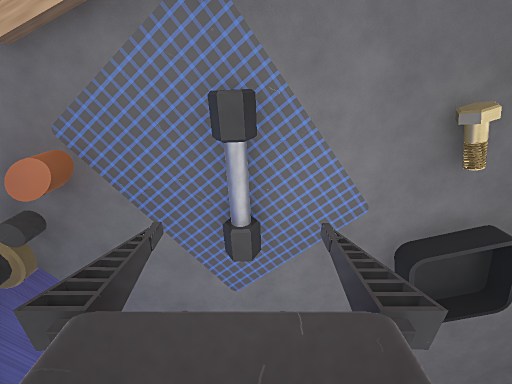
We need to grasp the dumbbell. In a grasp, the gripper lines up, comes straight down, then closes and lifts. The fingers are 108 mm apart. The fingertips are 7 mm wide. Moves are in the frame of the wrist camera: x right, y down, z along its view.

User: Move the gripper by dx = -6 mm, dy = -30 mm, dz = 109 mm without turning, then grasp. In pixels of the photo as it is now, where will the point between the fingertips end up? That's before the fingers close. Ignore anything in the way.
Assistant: (242, 187)

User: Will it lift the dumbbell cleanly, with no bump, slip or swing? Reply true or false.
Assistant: true

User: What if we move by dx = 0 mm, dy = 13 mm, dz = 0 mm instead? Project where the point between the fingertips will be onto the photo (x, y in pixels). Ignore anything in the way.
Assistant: (242, 247)

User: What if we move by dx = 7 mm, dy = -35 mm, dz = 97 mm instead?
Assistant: (253, 182)

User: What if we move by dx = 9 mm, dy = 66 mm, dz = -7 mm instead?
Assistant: (255, 330)

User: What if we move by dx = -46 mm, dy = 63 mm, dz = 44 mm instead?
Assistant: (192, 292)
